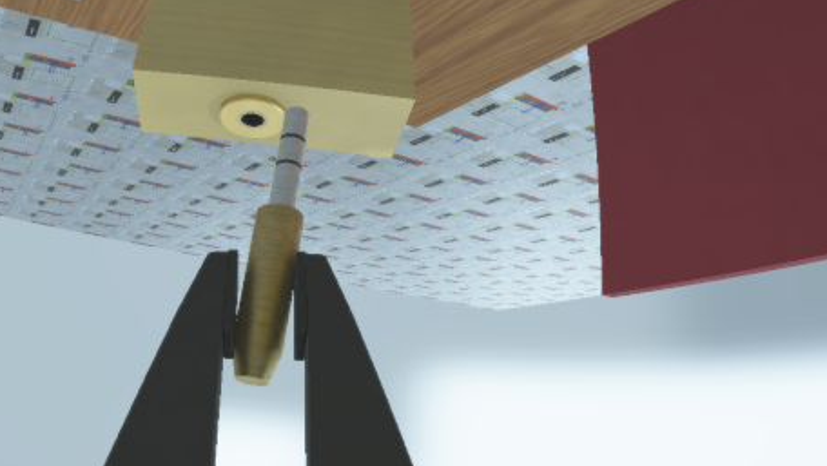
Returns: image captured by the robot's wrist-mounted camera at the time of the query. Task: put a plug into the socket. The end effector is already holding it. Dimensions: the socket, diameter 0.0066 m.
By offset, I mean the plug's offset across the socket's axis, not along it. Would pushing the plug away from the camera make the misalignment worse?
No
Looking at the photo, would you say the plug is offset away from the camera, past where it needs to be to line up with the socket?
No
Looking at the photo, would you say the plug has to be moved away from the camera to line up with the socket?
Yes
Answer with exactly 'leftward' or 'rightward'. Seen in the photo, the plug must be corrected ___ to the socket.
leftward
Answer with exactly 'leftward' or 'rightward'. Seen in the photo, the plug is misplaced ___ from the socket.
rightward
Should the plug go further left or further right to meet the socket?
left
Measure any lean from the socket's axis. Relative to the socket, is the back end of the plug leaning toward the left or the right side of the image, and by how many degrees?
Toward the left side, 4 degrees
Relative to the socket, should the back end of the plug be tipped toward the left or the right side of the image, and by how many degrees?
Toward the right side, 4 degrees
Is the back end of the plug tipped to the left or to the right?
left
